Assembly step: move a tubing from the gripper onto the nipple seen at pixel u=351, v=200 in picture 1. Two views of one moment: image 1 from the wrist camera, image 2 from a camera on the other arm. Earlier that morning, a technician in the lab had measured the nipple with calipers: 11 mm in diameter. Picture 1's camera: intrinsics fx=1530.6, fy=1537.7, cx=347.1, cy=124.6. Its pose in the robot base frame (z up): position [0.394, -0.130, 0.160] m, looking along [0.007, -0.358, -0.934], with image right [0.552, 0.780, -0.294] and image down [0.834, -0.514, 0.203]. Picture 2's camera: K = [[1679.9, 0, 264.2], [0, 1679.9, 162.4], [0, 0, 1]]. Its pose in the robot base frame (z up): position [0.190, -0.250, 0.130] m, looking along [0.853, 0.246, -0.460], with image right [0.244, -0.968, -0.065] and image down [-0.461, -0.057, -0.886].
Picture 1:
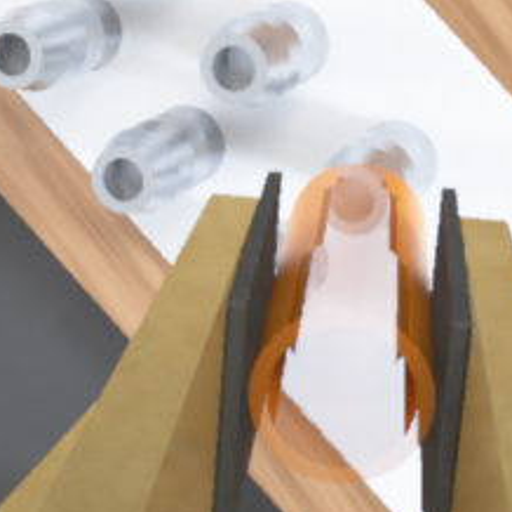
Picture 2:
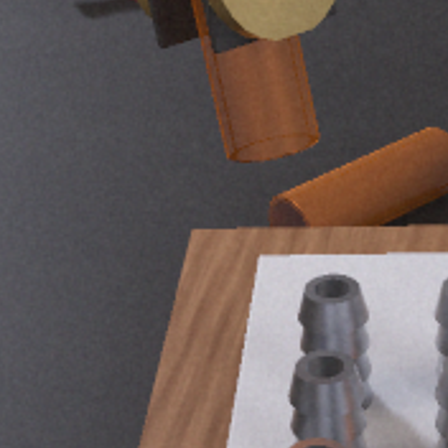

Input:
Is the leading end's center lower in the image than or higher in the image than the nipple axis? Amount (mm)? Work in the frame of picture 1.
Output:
higher, 3.4 mm
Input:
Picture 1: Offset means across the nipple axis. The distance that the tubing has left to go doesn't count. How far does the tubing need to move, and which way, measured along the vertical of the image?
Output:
3.4 mm toward the bottom
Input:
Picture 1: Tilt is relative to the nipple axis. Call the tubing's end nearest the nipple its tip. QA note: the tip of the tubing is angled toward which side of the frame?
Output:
Left
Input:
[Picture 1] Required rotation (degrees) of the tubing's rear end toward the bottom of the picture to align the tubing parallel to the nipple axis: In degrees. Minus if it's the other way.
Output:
-1.8
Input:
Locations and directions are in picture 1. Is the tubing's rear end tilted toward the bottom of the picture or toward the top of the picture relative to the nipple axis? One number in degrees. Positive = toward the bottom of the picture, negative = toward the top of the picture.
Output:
1.8
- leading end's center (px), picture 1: [357, 229]
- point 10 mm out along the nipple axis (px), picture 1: [325, 222]
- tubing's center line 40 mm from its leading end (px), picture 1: [342, 391]
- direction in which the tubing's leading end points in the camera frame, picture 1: [0.04, -0.24, 0.97]
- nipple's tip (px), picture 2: [332, 288]
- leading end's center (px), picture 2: [273, 147]
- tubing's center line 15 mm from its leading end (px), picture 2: [252, 50]
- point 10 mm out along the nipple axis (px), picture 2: [329, 231]
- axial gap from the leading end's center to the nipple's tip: 22.8 mm
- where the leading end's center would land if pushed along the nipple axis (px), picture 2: [282, 279]
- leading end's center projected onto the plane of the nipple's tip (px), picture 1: [414, 176]
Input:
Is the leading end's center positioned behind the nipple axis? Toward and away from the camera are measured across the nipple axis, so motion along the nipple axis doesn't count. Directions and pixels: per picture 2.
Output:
yes
